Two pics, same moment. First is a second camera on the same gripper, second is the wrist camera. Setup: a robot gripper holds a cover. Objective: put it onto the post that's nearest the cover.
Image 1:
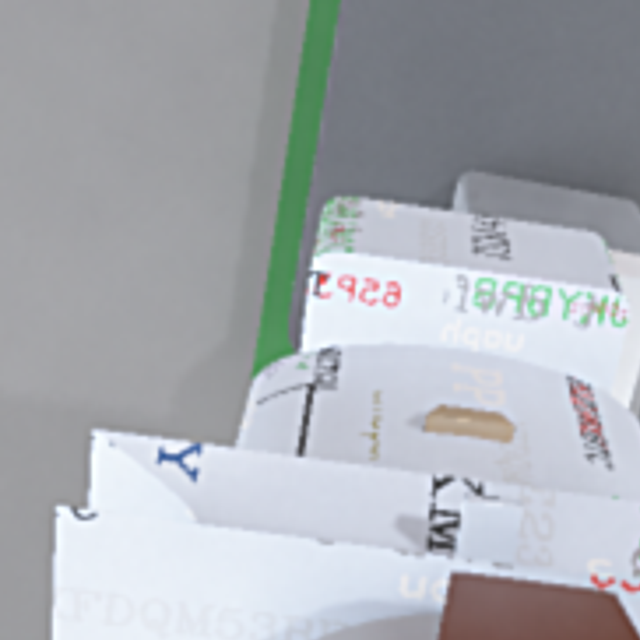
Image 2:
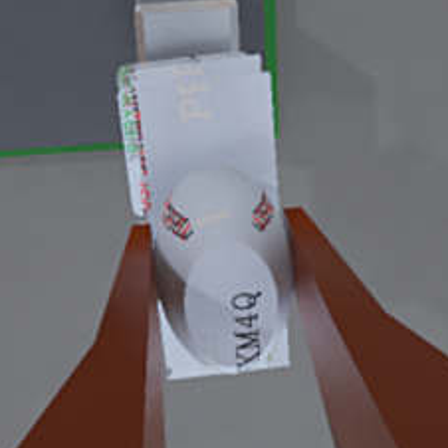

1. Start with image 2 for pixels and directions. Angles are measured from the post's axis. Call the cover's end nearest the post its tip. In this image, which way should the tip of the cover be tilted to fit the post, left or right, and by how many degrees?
Right, 2 degrees

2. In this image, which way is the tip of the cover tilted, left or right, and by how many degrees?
Left, 2 degrees

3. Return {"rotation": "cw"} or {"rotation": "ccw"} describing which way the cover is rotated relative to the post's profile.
{"rotation": "ccw"}

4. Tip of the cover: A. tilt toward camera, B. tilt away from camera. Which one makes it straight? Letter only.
B

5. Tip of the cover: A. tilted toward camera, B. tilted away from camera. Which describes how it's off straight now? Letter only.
A

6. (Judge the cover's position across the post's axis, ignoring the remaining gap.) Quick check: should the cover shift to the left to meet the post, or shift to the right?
It should shift to the right.

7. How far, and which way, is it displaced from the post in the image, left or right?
2.3 mm left

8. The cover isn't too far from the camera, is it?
Yes, it is.

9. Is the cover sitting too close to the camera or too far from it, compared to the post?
Too far

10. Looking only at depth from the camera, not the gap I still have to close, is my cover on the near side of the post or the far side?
It's on the far side.
